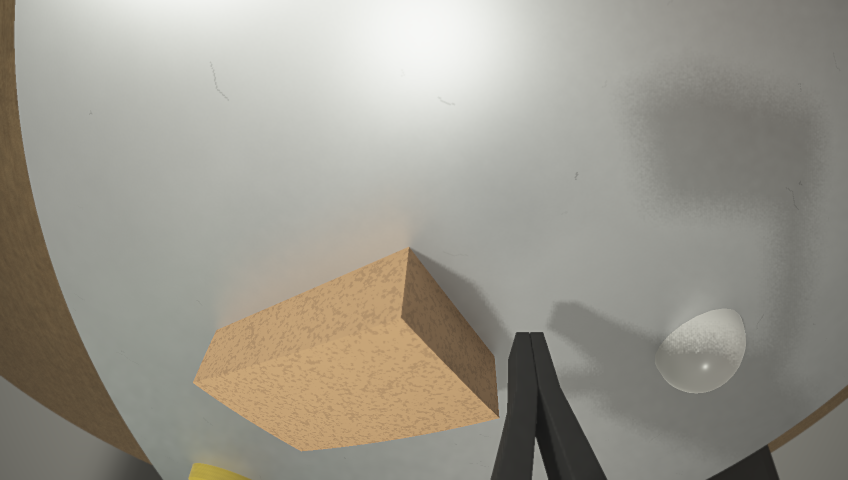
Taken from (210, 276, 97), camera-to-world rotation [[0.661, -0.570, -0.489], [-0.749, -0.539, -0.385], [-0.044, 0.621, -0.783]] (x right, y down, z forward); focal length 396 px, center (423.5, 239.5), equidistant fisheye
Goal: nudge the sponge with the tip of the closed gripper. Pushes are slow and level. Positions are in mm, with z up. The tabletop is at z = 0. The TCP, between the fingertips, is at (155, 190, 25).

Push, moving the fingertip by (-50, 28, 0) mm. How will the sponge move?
It slides, and turns counterclockwise by about 10° (seen from above).
